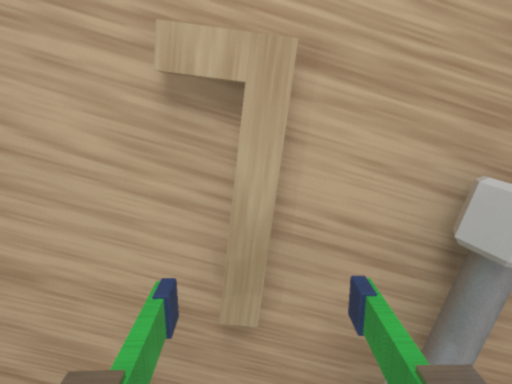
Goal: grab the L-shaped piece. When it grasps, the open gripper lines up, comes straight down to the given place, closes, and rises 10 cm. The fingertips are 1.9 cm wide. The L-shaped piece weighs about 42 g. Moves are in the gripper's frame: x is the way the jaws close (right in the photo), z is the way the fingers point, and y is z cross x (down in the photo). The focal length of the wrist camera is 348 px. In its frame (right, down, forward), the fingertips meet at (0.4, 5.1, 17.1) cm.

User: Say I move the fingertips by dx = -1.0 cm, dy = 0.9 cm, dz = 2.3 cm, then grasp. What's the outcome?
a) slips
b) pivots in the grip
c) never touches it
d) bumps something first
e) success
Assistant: e

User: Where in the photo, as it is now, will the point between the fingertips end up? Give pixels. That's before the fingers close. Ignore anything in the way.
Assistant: (243, 288)

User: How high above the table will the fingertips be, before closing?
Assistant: 0.7 cm

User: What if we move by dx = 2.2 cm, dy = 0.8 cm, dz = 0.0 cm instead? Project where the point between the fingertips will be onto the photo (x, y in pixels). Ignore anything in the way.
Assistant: (307, 310)

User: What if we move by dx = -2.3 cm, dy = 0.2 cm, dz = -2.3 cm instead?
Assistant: (213, 330)

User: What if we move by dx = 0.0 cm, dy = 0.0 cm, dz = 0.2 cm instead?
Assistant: (263, 294)

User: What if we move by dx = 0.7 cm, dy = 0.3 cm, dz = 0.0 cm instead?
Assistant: (278, 301)
